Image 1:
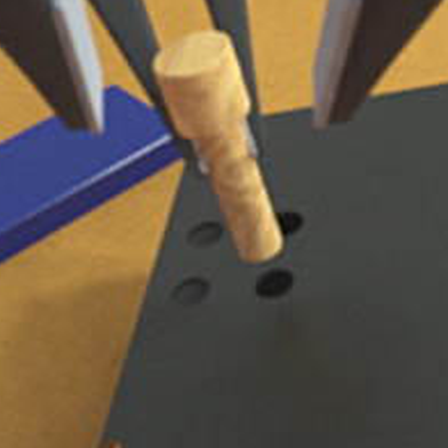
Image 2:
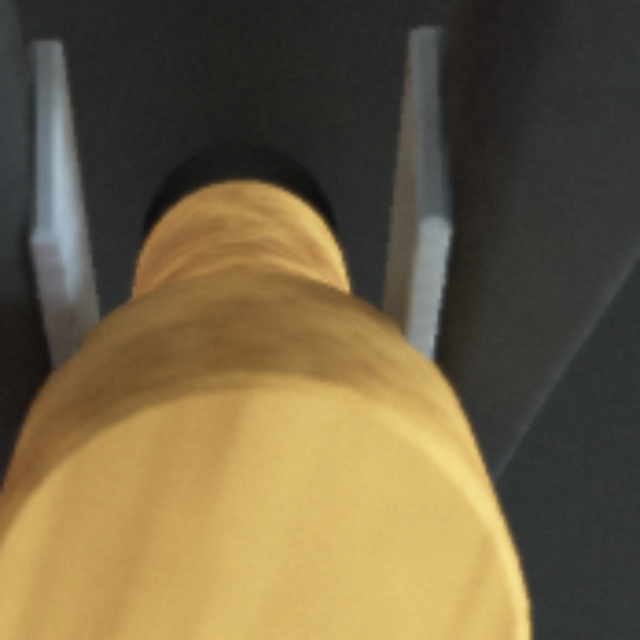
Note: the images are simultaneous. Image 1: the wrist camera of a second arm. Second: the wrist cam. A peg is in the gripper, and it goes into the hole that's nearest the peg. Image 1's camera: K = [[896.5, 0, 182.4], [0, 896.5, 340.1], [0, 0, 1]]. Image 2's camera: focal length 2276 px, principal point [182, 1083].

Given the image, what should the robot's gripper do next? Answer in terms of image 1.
It's lined up and straight, so slide it straight in.
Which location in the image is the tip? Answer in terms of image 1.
[261, 250]
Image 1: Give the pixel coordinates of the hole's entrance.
[273, 283]
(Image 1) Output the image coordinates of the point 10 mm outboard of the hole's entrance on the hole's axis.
[265, 261]
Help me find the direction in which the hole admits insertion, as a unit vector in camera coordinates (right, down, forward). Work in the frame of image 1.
[0.32, 0.66, 0.68]
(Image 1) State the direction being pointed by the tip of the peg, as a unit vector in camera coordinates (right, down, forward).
[0.32, 0.66, 0.68]
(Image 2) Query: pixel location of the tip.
[240, 288]
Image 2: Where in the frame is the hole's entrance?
[239, 247]
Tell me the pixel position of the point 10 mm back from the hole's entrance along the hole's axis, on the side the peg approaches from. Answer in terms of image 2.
[239, 274]
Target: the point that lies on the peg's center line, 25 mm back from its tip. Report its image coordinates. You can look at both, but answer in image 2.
[241, 377]
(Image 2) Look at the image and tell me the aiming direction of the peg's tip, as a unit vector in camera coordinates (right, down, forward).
[0.02, -0.50, 0.87]
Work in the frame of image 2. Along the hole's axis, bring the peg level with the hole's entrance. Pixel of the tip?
[239, 247]
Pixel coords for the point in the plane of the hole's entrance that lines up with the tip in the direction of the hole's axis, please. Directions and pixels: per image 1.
[273, 283]
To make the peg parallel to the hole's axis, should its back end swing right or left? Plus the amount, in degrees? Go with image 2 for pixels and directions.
0 degrees
